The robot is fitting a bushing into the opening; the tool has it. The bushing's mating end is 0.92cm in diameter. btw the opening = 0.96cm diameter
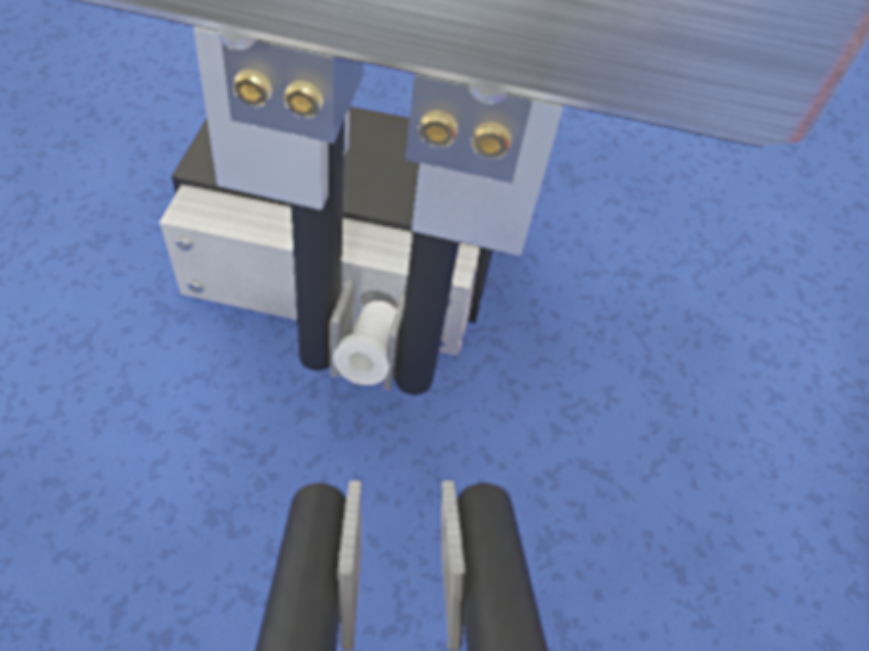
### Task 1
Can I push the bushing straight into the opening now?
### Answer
Not yet. Tilt the bushing's rear end 4° to the right and 15° away from the viewer, pivoting on its leading end. Move the bushing 2 mm to the left and 3 mm away from the viewer. Then slide it straight in.
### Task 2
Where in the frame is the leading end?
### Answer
(381, 317)
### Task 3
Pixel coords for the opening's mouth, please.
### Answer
(379, 302)
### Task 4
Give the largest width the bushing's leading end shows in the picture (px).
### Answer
39 px
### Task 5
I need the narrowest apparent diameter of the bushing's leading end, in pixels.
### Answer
30 px
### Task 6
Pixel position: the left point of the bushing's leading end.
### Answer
(363, 310)
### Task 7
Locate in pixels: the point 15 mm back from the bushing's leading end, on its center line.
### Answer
(363, 356)
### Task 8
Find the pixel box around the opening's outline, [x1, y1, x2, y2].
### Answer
[360, 290, 398, 315]
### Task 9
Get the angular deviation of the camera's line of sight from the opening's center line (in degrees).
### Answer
54°
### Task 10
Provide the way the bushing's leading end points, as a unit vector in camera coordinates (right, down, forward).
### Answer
[0.24, -0.57, 0.78]
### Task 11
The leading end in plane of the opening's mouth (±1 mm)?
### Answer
no
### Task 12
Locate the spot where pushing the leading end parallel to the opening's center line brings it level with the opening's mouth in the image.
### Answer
(387, 297)
